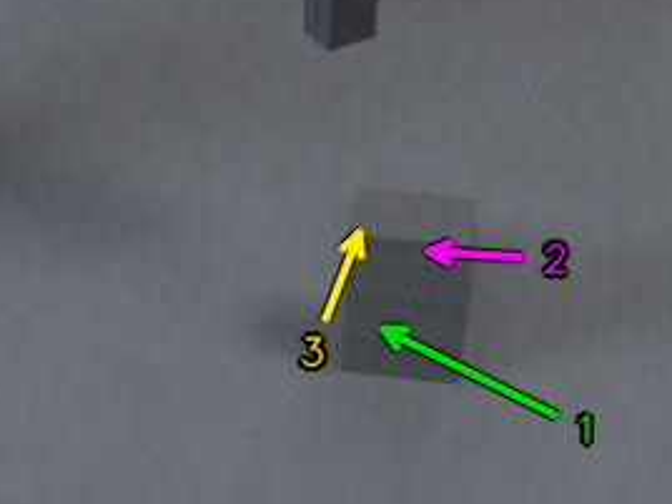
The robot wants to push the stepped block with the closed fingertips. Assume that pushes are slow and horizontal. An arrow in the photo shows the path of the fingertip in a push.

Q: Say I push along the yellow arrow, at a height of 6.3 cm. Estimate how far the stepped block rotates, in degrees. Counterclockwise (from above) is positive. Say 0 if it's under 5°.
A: -18
